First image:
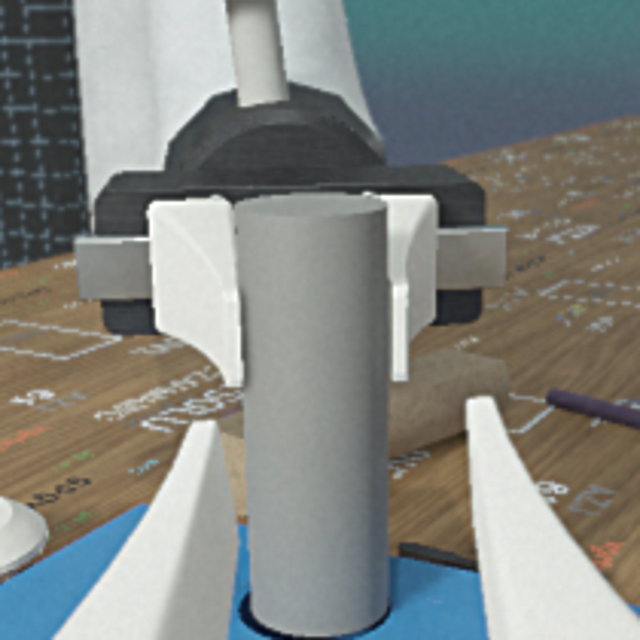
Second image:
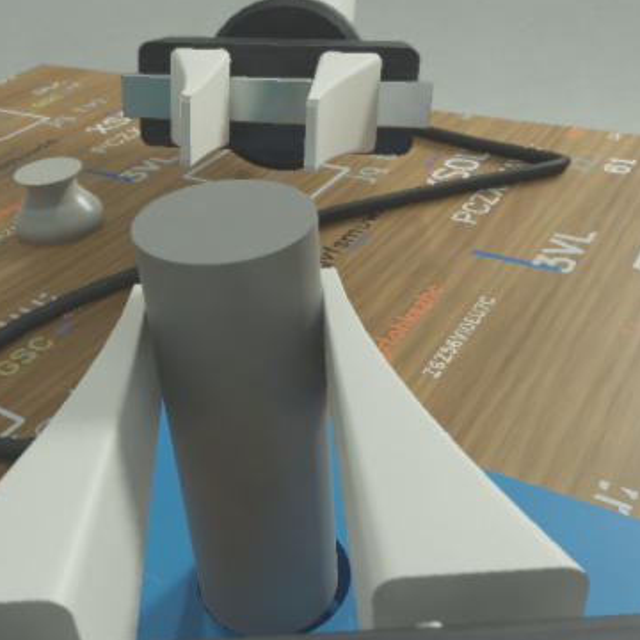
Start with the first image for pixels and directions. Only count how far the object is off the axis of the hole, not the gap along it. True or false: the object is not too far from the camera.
False
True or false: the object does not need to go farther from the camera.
True
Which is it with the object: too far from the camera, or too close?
Too far from the camera, 1 mm.
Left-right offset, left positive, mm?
-1 mm
